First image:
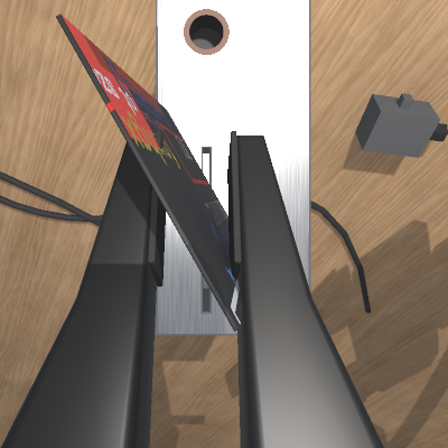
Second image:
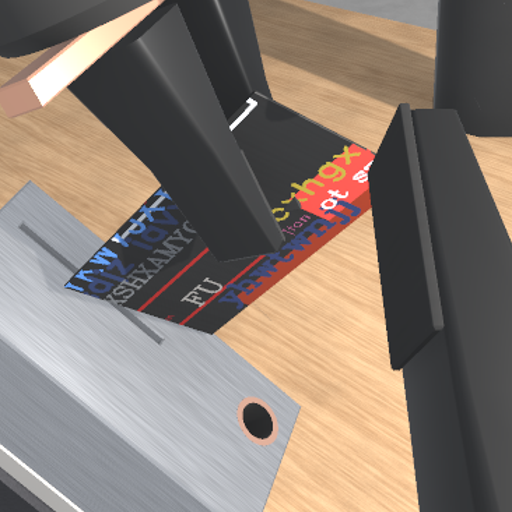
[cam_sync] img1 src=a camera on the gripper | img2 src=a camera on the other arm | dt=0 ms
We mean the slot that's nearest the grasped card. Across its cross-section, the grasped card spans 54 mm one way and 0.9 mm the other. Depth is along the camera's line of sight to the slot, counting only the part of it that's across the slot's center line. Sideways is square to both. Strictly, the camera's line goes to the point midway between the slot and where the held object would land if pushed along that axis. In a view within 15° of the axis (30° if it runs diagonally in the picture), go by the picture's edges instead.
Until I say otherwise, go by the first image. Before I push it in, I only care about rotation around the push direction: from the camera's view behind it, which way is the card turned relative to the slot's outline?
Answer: Counterclockwise
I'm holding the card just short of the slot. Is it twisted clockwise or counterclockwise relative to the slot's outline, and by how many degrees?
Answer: Counterclockwise, 30 degrees.
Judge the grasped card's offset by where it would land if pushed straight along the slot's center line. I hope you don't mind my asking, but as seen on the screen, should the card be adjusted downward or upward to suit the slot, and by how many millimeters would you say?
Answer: Downward, 17 mm
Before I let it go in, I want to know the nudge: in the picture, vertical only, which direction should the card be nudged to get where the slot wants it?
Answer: Down
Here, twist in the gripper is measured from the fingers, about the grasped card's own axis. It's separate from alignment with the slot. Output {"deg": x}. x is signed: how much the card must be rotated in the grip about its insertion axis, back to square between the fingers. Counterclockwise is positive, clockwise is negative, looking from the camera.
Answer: {"deg": -30}
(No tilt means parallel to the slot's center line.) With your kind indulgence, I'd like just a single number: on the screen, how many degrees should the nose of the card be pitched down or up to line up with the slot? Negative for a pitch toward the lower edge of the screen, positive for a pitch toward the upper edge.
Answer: +2°
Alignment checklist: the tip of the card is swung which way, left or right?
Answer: right
